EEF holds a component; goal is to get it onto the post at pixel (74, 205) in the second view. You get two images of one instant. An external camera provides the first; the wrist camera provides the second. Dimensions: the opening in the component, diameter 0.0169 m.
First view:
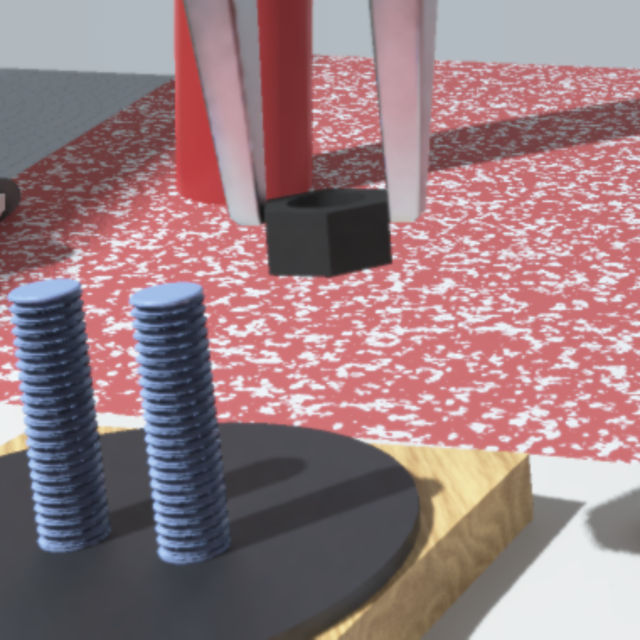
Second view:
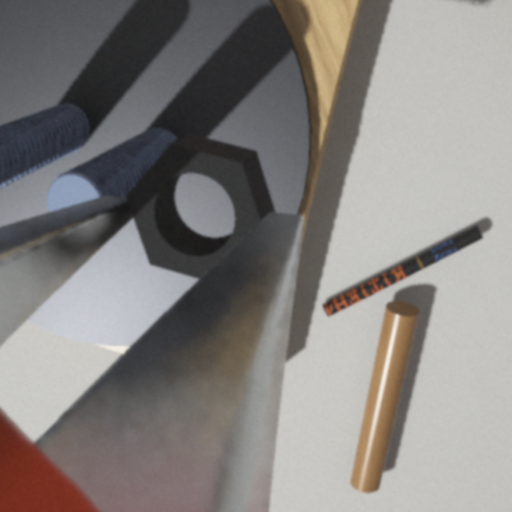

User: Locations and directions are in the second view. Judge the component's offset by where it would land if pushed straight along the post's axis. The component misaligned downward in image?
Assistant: No
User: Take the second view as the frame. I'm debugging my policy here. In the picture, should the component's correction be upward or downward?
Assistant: Downward
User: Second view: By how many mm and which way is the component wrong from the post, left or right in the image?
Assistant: 35.9 mm right
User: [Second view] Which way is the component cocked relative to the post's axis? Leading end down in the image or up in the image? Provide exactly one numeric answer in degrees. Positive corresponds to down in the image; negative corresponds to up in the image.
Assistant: 2
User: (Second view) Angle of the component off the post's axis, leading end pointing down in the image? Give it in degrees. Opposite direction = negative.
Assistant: 2
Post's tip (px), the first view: (166, 291)
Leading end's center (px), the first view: (331, 262)
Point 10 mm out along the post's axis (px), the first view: (161, 246)
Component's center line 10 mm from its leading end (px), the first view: (327, 216)
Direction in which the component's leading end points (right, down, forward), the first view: [0.05, 0.99, 0.09]
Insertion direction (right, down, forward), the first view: [0.07, 0.99, 0.13]
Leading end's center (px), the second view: (212, 199)
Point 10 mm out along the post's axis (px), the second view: (54, 218)
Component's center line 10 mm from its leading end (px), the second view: (198, 210)
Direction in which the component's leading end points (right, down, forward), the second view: [-0.02, -0.23, 0.97]
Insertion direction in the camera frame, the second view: [0.00, -0.26, 0.96]
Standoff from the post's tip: 3.9 mm
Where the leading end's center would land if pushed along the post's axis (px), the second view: (217, 194)
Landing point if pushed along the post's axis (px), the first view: (333, 279)
